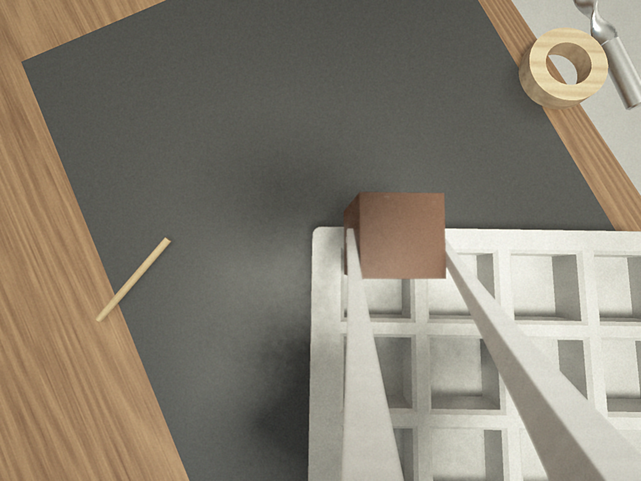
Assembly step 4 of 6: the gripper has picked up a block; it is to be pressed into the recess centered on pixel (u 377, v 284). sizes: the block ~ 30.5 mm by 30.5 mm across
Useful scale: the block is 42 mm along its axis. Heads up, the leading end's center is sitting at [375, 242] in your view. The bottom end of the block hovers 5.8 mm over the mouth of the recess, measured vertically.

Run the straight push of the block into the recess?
No. Tilt the block's rear end 3° left and 3° up in the image, pivoting on its leading end. Move the block 1.9 mm right and 20.0 mm down in the image. Then slide it straight in.
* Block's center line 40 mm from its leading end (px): [401, 235]
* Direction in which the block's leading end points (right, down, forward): [-0.06, 0.07, 1.00]
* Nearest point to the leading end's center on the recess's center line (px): [379, 284]
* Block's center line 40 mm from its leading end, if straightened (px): [394, 230]
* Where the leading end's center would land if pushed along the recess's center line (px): [373, 244]
